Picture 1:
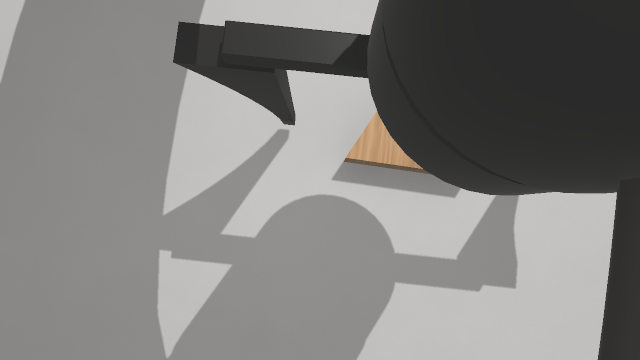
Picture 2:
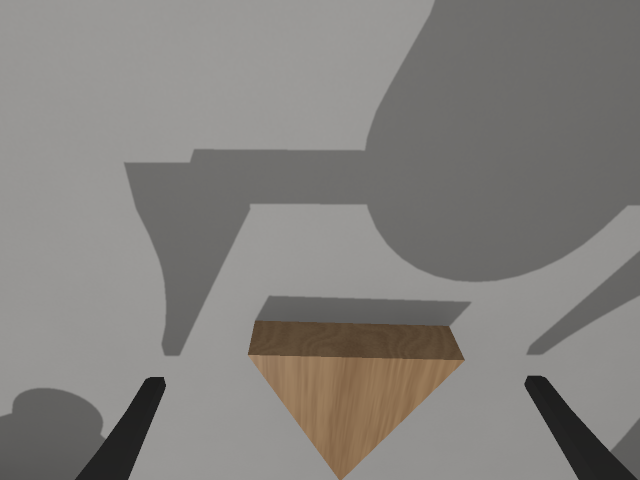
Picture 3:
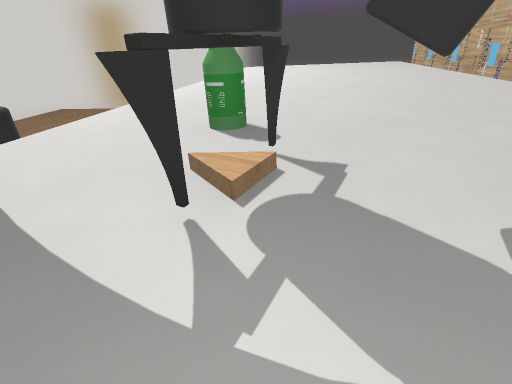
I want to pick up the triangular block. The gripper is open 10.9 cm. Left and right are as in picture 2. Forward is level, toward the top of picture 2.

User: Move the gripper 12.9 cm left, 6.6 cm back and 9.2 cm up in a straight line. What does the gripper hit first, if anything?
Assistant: Nothing
